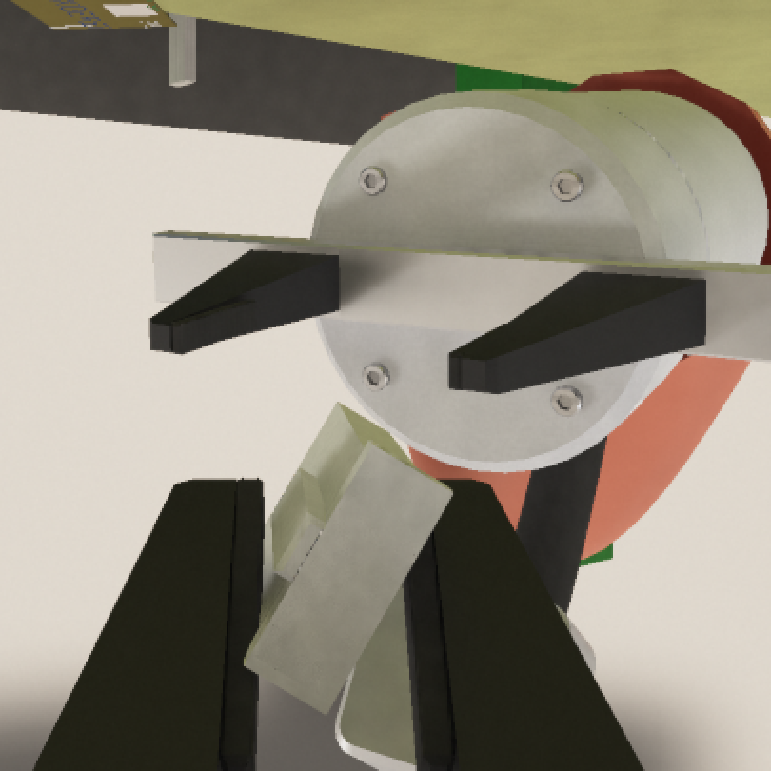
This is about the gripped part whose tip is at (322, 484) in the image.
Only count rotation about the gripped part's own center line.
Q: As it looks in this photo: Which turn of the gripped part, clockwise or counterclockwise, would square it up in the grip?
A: Counterclockwise

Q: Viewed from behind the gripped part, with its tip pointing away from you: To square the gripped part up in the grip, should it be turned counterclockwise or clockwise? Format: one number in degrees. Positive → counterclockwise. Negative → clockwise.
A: 31
